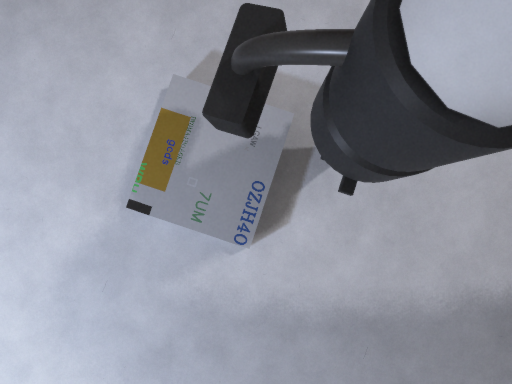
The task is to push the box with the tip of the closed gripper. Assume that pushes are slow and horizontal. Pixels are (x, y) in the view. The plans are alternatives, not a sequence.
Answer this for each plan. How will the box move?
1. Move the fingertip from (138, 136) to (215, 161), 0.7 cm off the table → It slides along with almost no turn.
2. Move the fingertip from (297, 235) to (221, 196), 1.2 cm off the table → It slides, and turns clockwise by about 10° (seen from above).
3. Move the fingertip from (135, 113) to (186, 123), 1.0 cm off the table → It slides, and turns clockwise by about 10° (seen from above).
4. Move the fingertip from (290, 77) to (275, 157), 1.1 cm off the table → It slides, and turns clockwise by about 25° (seen from above).
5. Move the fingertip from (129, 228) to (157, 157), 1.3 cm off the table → It slides, and turns clockwise by about 25° (seen from above).
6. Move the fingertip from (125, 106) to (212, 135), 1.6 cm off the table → It slides, and turns clockwise by about 15° (seen from above).
